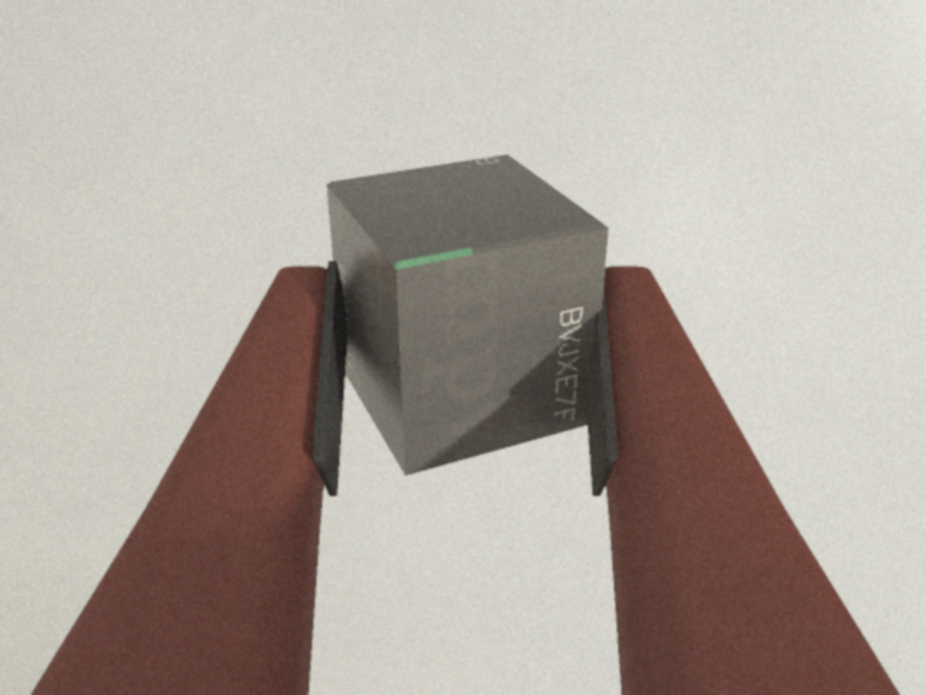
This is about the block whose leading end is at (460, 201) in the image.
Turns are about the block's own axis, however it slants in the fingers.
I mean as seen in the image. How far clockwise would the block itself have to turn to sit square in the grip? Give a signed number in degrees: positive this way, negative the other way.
23.6
